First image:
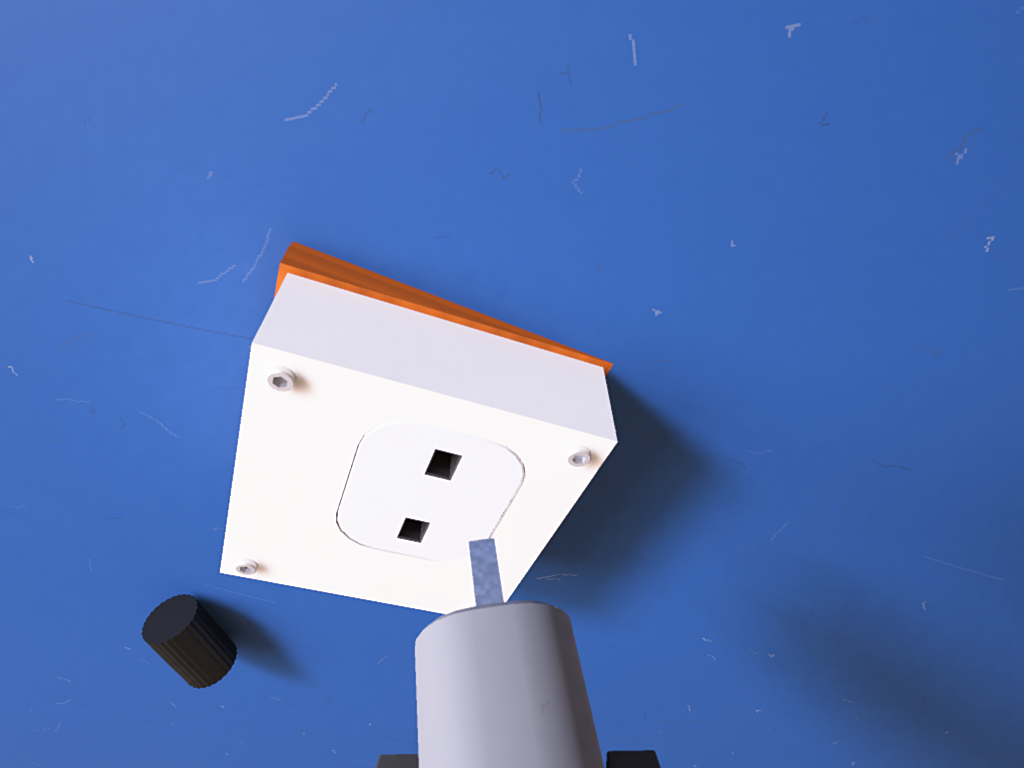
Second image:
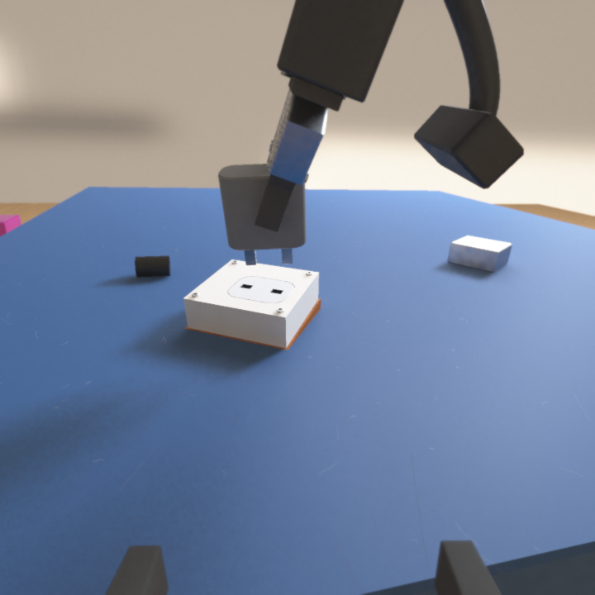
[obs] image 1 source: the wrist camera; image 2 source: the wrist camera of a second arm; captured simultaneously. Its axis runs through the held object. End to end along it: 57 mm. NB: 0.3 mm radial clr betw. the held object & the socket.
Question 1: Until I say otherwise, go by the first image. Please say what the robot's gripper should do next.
Tilt the held object's back end 8° left, pivoting on its tip. Roll it 21° clockwise, as seen from its back end. Move the held object 11.6 mm left and 8.0 mm away from the camera. Then guide it straight in.
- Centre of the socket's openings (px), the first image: (427, 499)
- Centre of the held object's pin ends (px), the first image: (484, 585)
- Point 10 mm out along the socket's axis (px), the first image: (422, 540)
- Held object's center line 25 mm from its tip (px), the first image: (505, 748)
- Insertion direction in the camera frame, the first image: [-0.01, -0.65, 0.76]
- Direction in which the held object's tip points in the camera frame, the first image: [-0.15, -0.67, 0.73]
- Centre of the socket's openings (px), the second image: (261, 288)
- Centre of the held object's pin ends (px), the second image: (269, 263)
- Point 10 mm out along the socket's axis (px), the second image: (260, 275)
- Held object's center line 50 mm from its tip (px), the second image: (262, 183)
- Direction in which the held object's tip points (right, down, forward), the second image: [0.03, 0.80, 0.60]
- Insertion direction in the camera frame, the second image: [0.00, 0.87, 0.49]
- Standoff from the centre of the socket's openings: 23.8 mm
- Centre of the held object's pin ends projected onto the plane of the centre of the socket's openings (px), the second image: (270, 297)
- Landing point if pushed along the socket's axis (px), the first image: (487, 477)

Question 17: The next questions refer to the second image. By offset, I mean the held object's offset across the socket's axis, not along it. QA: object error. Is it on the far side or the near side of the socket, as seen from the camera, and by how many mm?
Near side, 12.8 mm
